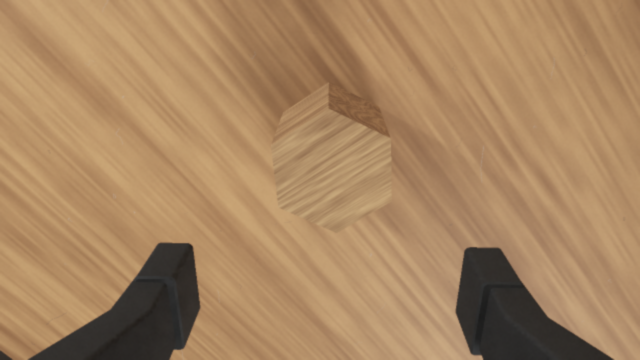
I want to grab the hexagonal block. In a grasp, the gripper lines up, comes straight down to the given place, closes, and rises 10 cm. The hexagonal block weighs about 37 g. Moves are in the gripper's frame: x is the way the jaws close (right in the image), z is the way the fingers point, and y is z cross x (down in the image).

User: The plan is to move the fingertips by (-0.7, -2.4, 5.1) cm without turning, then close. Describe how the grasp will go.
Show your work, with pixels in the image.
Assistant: Open fingertips: (209, 144) and (414, 146)
Their height above the table: 2.8 cm
Way in: clear.
The fingers overlap it by 1.5 cm from their tips.
Width at the pads: 4.1 cm
Once gripped, the pads press on it head-on.
Weight: about 37 g
Center of mass: (332, 153), 0.6 cm horizontally from the middle of where it's gripped
The pads can hold that.
Answer: It's held firmly, and lifts cleanly.
